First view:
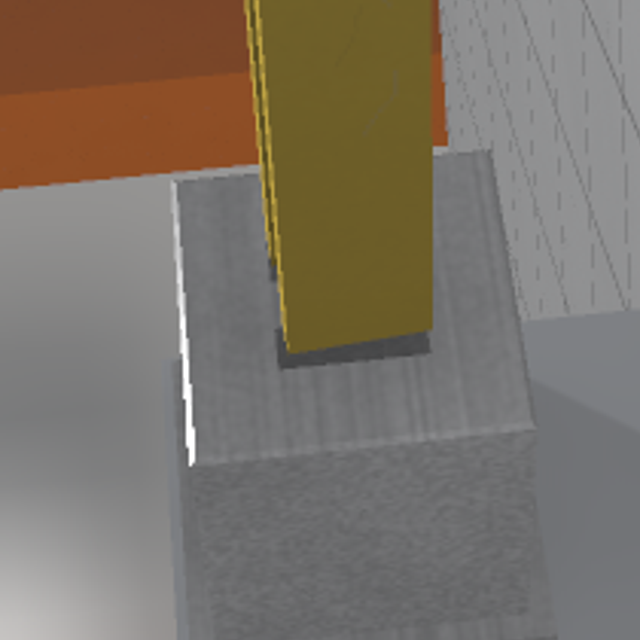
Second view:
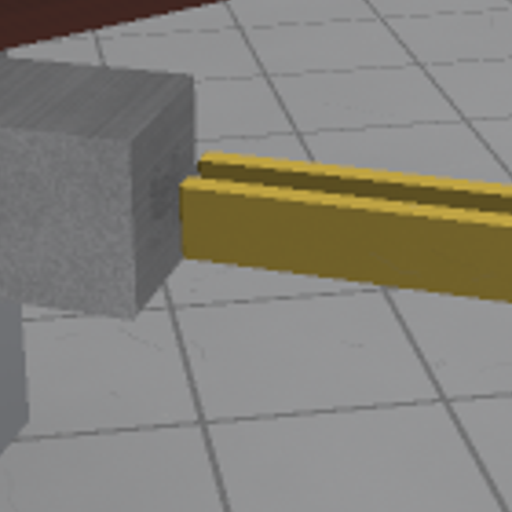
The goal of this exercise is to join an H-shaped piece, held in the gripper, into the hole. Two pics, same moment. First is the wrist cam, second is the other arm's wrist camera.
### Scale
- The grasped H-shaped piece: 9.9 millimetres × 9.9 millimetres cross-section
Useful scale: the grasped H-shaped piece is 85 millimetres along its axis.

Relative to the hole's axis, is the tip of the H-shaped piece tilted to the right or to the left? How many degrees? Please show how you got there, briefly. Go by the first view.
Tip at (348, 285)
20 mm back along its center line: (339, 109)
If it were straight, that would be at (339, 109)
The difference has a component of 0.0 px to the right
At about 15.86 px/mm, that's 0.0 / 15.86 = 0.0 mm
Its back end leans asin(0.0 / 20) = 0° that way
So: 0°
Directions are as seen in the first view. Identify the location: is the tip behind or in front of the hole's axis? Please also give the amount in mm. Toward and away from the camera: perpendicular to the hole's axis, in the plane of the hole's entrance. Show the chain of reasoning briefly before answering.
The first view: tip at (348, 285), hole at (347, 297)
The second view: tip at (192, 203), hole at (166, 194)
Let g be the gap along the axis, d the offset away from the first view's camera, and s the offset to the right in the first view
s ≈ 0.1 mm
In the first view it looks 0.8 mm out along the axis: 0.55 g + 0.84 d = 0.8
In the second view it looks 3.3 mm out along the axis: 0.94 g + 0.3 d + 0.12 s = 3.3
Solving: g = 4.0 mm, d = -1.7 mm
So: 1.7 mm in front
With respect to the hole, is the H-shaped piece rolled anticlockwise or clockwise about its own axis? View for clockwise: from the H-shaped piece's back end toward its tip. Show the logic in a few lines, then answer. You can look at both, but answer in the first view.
Across its tip, its midline runs from (284, 296) to (412, 274)
Matched to the hole, that would run from (283, 292) to (413, 278)
So it's rolled about 4° anticlockwise
So: Anticlockwise
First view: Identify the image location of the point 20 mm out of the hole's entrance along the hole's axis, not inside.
(338, 127)
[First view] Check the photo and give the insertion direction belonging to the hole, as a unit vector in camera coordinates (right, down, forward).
[0.00, 0.66, 0.75]
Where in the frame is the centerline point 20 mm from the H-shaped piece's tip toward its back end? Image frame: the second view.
(350, 223)
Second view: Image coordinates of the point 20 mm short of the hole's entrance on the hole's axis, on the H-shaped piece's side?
(321, 213)
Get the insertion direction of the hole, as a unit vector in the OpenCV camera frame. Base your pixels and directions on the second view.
[-0.93, -0.11, 0.34]
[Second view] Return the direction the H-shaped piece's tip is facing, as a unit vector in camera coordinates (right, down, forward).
[-0.93, -0.11, 0.34]
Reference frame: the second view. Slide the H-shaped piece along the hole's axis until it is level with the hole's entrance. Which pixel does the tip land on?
(161, 200)
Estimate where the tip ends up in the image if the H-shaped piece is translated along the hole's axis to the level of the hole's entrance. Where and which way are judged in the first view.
(350, 317)
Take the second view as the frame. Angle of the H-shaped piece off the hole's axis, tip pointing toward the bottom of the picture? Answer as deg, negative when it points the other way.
0
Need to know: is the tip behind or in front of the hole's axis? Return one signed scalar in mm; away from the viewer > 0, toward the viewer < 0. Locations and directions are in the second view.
-1.5
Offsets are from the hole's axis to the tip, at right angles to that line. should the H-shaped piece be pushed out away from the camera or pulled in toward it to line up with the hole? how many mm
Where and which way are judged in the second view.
pushed out away from the camera, 1.5 mm
